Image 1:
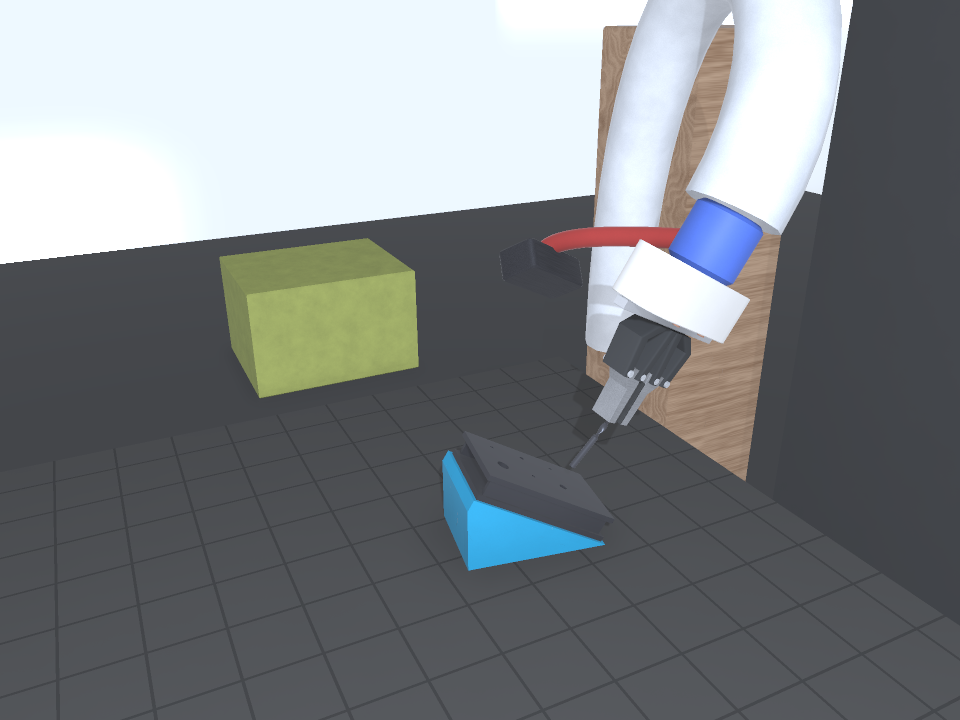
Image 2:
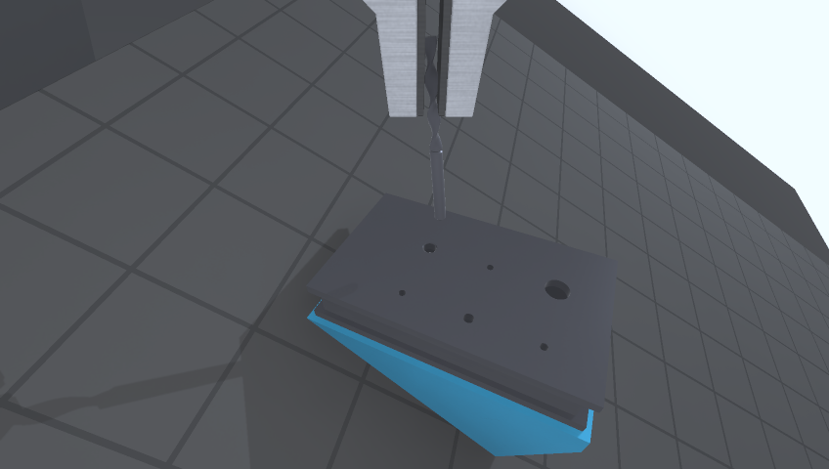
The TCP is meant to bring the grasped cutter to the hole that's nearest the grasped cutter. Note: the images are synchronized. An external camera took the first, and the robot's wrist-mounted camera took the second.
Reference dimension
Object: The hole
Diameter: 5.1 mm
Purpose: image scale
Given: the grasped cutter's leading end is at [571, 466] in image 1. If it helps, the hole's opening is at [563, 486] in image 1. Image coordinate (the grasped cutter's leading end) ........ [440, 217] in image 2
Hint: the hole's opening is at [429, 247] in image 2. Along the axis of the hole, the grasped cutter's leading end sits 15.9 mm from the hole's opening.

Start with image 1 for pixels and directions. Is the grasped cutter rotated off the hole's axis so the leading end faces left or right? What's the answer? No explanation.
left

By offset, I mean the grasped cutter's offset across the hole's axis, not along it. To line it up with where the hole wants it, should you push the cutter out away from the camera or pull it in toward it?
Push out

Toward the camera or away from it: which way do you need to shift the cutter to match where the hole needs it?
Away

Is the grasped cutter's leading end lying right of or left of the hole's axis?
left

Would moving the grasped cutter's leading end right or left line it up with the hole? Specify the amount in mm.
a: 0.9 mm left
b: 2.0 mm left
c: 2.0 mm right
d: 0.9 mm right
c
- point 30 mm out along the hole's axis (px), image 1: [585, 449]
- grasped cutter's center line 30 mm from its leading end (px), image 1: [599, 432]
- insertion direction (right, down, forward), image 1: [-0.47, 0.85, 0.22]
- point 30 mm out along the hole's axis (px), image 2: [432, 185]
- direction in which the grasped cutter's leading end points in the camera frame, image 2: [0.10, 0.78, 0.62]
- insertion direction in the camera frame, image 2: [0.00, 0.72, 0.69]
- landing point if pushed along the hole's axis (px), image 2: [438, 248]
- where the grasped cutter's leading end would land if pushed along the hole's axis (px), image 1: [559, 486]

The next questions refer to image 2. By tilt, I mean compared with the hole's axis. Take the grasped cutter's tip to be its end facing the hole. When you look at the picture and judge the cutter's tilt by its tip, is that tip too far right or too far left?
The tip is too far right.

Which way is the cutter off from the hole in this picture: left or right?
right

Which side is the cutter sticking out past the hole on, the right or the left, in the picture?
right
